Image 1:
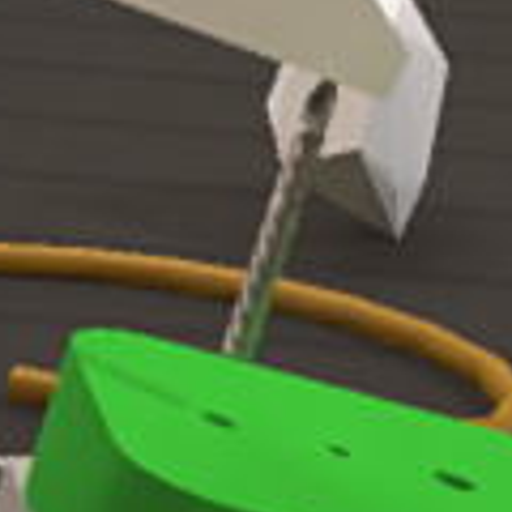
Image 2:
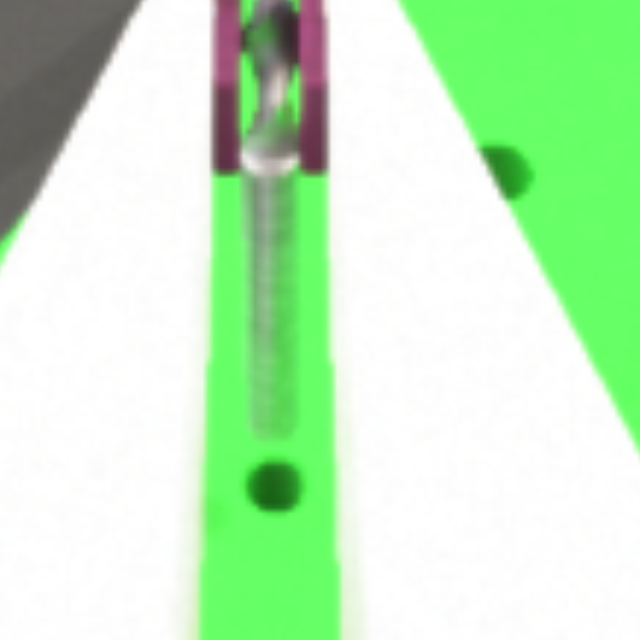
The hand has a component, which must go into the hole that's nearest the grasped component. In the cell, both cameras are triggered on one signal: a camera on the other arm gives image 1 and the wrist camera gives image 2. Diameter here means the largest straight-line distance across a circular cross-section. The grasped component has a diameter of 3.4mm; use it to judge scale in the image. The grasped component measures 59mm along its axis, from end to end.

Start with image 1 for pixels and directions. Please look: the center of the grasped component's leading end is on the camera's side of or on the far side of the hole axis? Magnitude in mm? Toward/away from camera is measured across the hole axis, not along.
0 mm
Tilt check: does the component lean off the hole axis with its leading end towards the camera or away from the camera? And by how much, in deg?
0°
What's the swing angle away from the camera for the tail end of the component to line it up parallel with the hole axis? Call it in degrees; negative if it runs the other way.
0
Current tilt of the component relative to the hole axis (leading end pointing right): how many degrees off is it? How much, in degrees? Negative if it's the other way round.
0
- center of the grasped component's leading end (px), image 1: (235, 355)
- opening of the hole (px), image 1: (218, 419)
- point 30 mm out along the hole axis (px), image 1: (304, 167)
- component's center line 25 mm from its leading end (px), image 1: (307, 142)
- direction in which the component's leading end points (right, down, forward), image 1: [-0.34, 0.88, 0.33]
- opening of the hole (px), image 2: (275, 484)
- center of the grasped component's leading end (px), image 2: (273, 422)
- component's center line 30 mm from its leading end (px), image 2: (269, 107)
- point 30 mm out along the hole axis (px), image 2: (275, 187)
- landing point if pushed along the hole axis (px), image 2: (273, 492)
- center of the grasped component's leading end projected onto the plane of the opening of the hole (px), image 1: (214, 419)
